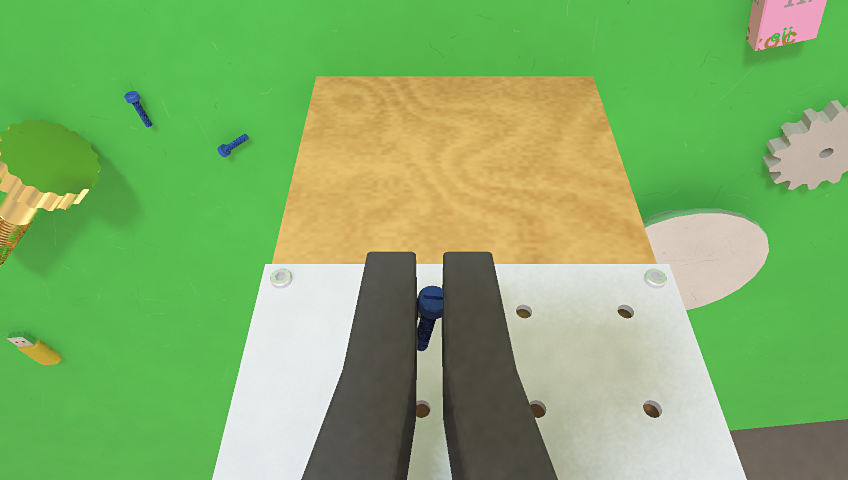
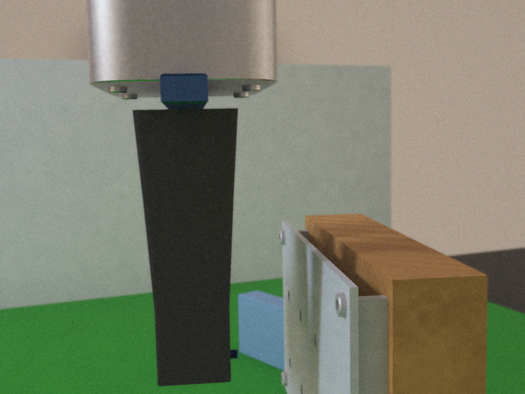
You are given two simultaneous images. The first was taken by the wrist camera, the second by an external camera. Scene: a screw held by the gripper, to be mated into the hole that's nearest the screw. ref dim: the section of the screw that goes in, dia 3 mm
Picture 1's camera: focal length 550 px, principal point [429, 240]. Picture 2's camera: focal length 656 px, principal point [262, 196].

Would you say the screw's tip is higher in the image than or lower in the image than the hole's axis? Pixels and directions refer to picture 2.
lower
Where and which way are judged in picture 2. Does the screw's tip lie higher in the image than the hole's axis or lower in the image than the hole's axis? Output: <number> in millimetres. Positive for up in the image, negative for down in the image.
-2.8
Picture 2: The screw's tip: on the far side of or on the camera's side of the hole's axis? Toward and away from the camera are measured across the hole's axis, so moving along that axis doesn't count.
far side
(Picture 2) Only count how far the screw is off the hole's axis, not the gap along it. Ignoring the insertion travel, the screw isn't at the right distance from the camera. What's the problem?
It's too far from the camera.
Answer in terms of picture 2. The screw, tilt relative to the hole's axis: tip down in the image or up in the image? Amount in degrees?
2 deg down
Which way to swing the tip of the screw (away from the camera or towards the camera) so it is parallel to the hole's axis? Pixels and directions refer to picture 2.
away
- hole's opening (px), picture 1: [421, 408]
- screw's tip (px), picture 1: [420, 345]
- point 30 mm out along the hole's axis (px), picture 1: [419, 341]
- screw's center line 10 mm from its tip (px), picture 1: [428, 317]
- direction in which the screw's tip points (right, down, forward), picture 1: [-0.16, 0.65, 0.74]
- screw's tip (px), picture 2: [237, 354]
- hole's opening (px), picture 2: [315, 339]
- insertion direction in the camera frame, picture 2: [0.99, -0.03, 0.11]
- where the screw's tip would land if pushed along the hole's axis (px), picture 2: [315, 349]
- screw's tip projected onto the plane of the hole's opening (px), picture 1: [421, 396]
